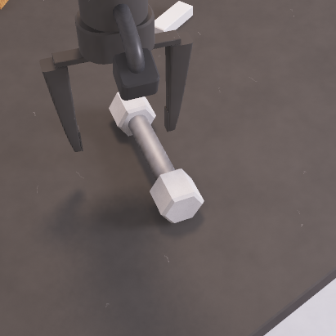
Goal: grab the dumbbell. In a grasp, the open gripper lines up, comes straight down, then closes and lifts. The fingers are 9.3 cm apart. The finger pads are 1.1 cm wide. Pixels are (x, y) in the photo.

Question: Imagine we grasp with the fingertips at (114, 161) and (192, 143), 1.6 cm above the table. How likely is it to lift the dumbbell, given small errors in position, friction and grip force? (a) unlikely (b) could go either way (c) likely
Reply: c
